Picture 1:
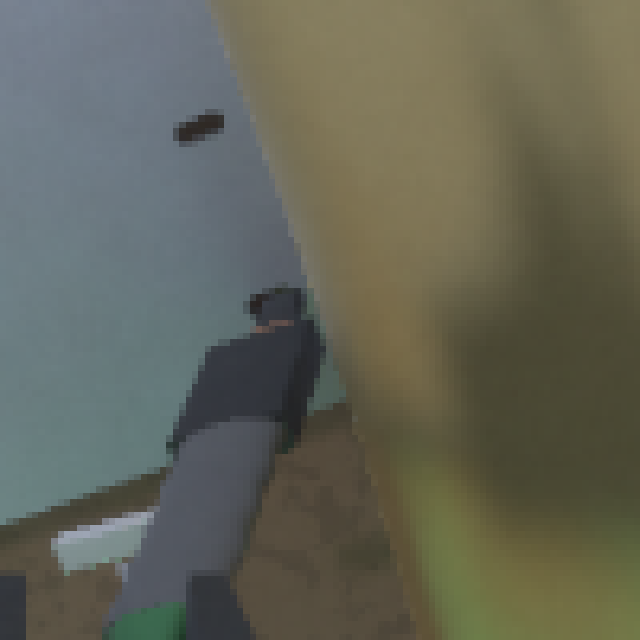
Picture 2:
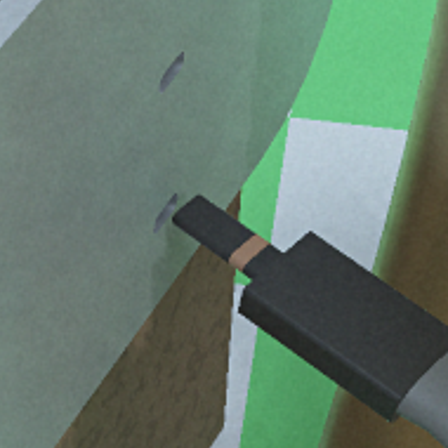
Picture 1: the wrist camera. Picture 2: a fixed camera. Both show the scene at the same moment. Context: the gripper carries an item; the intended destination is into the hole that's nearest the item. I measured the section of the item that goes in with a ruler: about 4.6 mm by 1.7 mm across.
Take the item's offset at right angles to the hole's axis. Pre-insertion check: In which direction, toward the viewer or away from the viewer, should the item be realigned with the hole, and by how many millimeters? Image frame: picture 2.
Toward the viewer, 1.1 mm

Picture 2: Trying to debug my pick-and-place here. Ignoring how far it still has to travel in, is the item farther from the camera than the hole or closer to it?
Farther

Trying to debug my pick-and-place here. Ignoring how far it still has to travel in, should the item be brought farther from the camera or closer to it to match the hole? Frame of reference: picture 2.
Closer

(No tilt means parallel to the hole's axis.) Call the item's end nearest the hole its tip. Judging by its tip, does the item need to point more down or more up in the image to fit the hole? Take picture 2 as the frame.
down

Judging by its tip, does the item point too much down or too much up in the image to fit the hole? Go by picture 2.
up

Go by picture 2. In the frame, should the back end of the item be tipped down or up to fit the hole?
up

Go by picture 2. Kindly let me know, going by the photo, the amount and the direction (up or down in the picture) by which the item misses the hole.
Up, 1.2 mm

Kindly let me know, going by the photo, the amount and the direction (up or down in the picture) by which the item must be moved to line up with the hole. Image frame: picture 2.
Down, 1.2 mm

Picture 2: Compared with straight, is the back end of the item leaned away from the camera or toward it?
Toward the camera
